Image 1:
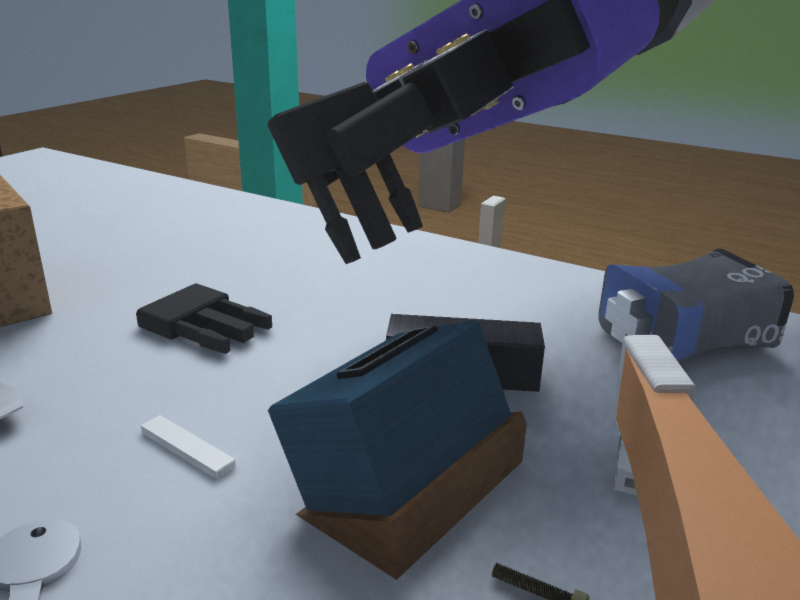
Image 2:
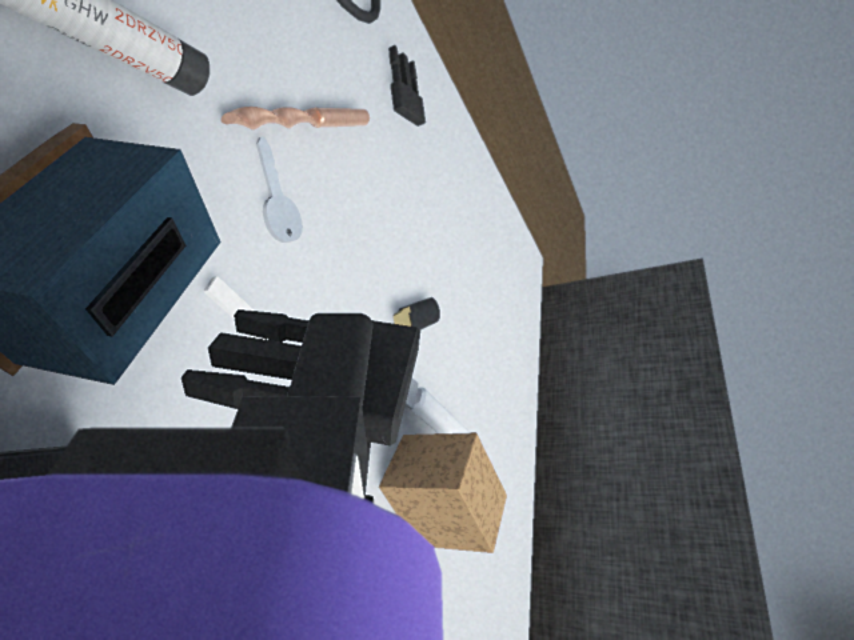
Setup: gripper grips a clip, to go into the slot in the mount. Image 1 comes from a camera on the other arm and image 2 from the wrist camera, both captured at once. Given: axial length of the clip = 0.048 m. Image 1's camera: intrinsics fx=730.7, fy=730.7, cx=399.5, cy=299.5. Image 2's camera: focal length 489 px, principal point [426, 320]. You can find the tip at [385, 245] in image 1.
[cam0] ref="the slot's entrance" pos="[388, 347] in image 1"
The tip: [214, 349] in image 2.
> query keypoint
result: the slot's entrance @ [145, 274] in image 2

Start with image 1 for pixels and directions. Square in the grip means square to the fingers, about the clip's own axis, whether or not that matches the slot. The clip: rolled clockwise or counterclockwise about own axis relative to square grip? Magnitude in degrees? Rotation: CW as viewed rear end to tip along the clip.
Clockwise, 6°

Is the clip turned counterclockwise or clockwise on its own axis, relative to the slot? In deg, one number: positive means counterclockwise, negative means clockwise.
-16

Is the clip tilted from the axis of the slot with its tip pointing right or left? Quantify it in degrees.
Right, 5°

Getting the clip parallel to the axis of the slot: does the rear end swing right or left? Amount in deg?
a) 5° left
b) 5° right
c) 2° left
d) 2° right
b

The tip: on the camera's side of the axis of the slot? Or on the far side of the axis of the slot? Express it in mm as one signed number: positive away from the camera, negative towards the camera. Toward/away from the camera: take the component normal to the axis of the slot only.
+14

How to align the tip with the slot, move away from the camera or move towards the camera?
Towards

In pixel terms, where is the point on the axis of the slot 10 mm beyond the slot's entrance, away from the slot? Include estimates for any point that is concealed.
[376, 316]

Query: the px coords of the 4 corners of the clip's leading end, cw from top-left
[345, 264], [414, 229], [423, 226], [353, 261]

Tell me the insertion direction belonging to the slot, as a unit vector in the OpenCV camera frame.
[0.34, 0.93, 0.13]

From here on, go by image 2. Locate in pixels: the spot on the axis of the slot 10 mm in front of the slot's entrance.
[178, 280]

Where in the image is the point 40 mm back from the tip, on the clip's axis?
[375, 375]

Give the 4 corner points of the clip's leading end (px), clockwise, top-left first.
[238, 308], [241, 326], [185, 397], [180, 377]

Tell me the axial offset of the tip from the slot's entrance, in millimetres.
28 mm

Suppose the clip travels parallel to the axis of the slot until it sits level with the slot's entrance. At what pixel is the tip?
[111, 329]

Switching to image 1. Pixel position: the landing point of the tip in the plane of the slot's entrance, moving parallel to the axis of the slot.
[415, 329]

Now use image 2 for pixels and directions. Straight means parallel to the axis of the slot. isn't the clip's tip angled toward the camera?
yes

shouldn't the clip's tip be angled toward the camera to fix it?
no
